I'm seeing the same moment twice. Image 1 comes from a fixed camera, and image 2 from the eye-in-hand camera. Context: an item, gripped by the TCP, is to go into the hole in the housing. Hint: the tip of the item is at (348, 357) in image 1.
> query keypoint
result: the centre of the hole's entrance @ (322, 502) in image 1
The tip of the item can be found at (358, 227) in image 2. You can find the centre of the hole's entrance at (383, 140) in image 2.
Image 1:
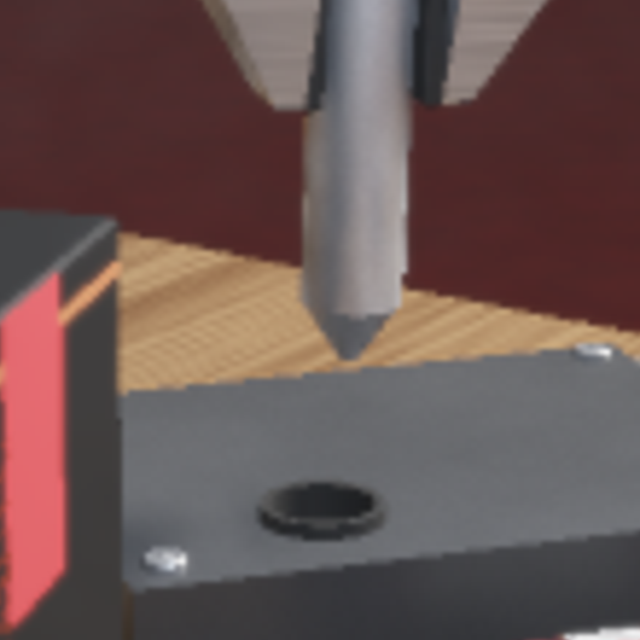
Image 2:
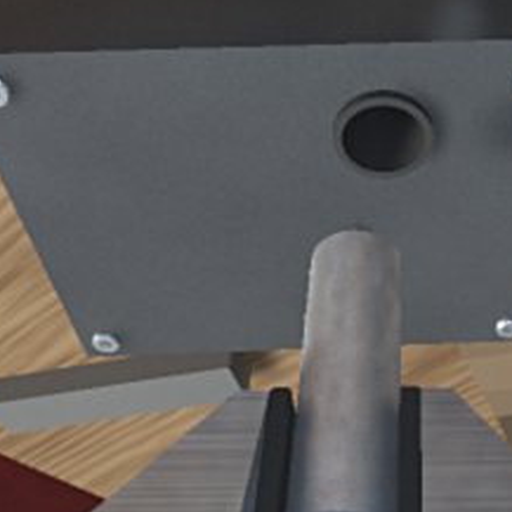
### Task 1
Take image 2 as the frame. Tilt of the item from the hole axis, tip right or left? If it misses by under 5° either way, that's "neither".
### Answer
neither
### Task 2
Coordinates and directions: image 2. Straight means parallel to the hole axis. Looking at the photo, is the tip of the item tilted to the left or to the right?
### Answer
To the right.
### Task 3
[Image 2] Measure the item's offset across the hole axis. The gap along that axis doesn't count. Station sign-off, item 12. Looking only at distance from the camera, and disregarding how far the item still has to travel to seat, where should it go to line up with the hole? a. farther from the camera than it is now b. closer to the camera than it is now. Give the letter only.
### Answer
b
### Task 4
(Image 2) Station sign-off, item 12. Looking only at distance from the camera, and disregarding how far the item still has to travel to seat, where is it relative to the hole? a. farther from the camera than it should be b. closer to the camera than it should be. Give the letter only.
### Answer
a
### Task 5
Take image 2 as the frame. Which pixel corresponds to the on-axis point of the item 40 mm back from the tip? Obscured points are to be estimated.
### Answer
(345, 464)
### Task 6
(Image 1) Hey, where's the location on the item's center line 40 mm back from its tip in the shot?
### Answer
(361, 40)
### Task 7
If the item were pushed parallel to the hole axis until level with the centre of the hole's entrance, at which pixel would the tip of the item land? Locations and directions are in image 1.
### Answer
(347, 494)
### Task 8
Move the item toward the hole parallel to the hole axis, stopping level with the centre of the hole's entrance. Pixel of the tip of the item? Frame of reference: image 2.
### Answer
(359, 148)
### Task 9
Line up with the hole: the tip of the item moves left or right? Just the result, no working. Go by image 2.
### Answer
Right
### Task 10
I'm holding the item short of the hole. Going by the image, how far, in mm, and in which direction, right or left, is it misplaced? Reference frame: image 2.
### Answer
4 mm, left
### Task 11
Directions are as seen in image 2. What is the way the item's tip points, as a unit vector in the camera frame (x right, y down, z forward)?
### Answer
[-0.02, -0.74, 0.67]
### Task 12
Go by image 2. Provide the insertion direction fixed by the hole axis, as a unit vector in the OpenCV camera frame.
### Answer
[-0.04, -0.76, 0.65]
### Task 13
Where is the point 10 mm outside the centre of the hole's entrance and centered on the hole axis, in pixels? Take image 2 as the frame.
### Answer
(384, 182)
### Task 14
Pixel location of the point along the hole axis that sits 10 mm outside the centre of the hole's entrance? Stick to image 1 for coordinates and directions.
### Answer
(323, 425)
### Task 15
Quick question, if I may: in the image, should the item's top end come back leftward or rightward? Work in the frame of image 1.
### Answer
It should come back 2° leftward.
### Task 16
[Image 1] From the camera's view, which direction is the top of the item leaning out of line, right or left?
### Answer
Right
